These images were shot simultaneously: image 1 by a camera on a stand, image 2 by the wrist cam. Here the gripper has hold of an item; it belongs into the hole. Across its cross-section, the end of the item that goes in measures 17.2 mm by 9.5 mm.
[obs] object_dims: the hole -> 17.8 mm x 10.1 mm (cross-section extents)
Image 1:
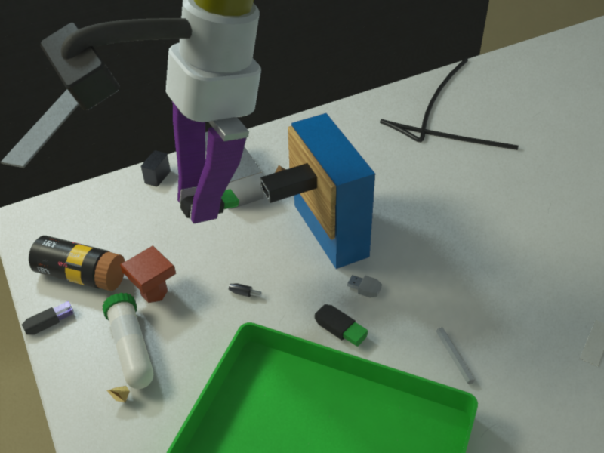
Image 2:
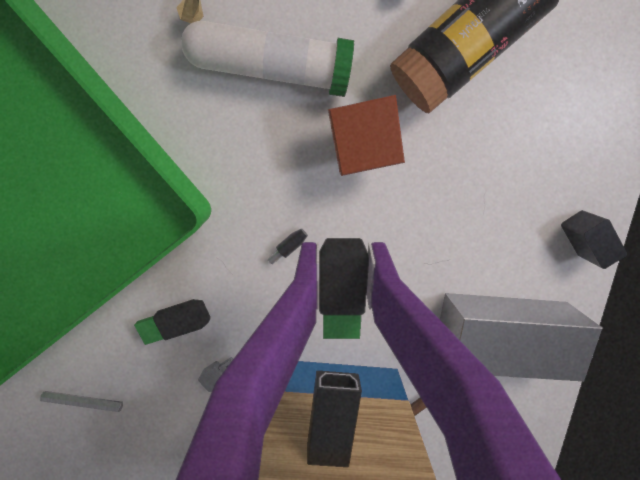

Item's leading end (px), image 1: (234, 198)
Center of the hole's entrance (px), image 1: (265, 190)
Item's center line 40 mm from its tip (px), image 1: (193, 207)
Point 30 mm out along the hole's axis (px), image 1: (234, 199)
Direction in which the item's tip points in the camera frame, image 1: [0.84, -0.21, 0.50]
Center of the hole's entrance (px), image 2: (338, 380)
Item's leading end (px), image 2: (341, 331)
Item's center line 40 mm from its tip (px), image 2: (343, 261)
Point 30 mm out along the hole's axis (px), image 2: (346, 328)
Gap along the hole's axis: 30.4 mm
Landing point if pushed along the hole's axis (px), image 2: (333, 385)
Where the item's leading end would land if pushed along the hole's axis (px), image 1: (266, 188)
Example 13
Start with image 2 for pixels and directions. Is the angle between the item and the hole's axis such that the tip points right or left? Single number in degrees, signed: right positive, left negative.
4
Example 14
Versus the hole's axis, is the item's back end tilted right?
No
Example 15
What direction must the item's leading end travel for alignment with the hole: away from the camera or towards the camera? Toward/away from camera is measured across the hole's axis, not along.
Away
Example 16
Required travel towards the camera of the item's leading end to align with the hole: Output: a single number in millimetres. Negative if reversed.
-4.5
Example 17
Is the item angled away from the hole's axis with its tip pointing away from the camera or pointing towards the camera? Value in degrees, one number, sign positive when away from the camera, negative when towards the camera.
14
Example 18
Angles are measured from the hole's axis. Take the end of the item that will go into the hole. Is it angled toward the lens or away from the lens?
Away from the lens
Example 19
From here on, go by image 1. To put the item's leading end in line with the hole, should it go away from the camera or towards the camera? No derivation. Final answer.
Away
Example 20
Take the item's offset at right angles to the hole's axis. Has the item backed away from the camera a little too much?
No
